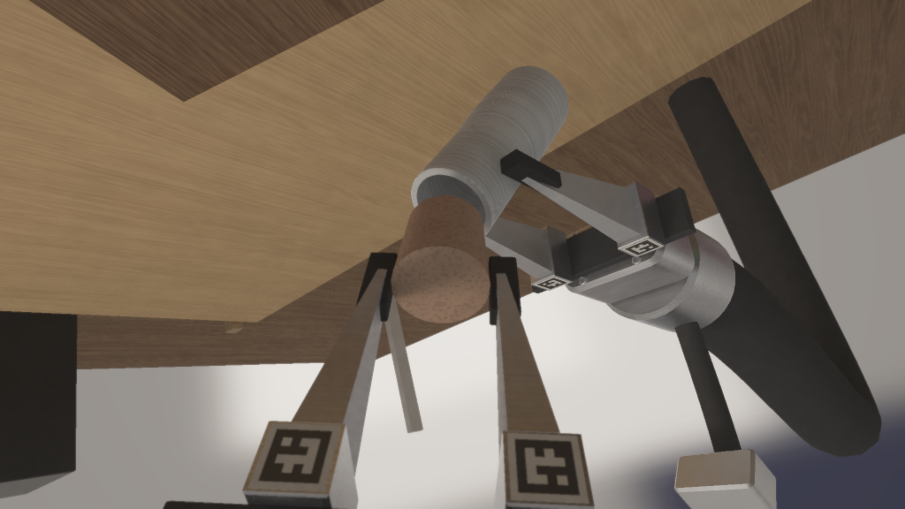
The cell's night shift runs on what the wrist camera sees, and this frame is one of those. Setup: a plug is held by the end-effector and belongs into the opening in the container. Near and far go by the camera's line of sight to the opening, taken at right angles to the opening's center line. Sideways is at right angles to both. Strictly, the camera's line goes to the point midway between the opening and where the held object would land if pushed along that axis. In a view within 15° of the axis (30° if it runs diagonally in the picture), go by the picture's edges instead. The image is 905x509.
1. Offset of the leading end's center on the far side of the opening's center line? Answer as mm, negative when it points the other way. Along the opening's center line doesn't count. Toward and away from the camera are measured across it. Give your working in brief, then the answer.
Leading end at (445, 228), opening at (450, 207)
Gap along the axis ≈ 15.9 mm
Pushed straight in, it lands at (463, 205)
Its miss has a component of 10.0 px toward the camera
Scale that way ≈ 1.73 px/mm
Offset = 10.0 / 1.73 = 5.8 mm
=> -5.8
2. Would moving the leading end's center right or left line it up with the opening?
left
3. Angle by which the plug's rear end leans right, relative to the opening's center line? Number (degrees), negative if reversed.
17
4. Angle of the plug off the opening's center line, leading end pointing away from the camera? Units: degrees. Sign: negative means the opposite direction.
19
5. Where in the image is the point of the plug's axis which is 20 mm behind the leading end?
(442, 259)
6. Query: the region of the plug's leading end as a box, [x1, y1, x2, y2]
[408, 195, 483, 258]
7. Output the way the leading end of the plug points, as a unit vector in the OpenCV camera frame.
[0.04, -0.59, 0.81]
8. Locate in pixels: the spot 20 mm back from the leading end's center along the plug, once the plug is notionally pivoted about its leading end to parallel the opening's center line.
(421, 261)
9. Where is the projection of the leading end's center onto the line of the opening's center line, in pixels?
(432, 230)
